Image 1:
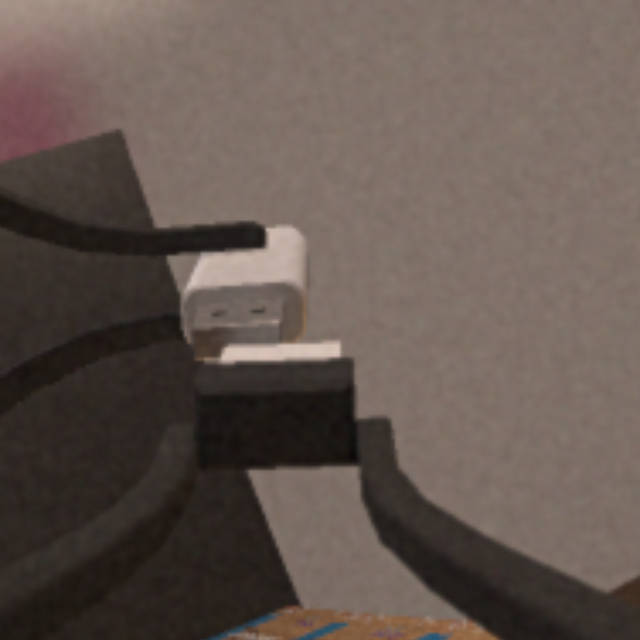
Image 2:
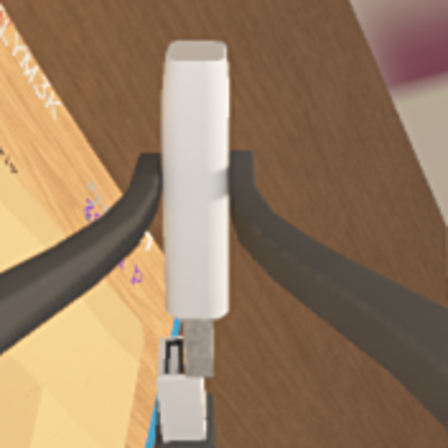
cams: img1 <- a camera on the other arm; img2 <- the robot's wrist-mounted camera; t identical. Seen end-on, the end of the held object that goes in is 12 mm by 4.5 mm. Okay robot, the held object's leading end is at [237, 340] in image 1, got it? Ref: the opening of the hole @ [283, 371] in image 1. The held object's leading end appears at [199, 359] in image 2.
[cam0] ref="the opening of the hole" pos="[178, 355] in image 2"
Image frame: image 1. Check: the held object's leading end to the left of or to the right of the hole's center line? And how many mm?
7 mm left
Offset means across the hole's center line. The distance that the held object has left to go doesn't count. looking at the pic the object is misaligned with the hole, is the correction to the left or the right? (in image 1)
to the right
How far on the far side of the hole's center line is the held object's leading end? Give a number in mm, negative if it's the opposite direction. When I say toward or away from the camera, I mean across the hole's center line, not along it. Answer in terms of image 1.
-2
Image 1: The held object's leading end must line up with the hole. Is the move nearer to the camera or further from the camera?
Further
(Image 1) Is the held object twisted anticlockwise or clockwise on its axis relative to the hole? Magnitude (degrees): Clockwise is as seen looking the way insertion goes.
2.4° clockwise
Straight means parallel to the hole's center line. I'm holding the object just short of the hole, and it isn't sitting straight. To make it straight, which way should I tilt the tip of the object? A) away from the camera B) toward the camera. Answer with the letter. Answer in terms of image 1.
B
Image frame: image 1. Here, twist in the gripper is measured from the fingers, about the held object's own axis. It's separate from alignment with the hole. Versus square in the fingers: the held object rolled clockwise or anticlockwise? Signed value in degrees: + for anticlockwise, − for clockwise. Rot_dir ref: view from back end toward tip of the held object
0.0
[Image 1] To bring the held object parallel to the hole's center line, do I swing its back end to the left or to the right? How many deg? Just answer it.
0.8° right
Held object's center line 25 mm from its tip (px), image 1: [249, 292]
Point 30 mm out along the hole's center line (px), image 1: [291, 319]
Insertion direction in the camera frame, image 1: [0.07, 0.07, -1.00]
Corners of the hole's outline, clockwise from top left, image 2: [165, 339], [192, 338], [192, 373], [164, 374]
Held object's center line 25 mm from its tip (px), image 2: [196, 222]
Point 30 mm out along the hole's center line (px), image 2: [165, 195]
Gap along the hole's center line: 2 mm
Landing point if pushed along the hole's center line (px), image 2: [200, 372]
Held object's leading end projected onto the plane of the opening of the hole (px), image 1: [236, 345]
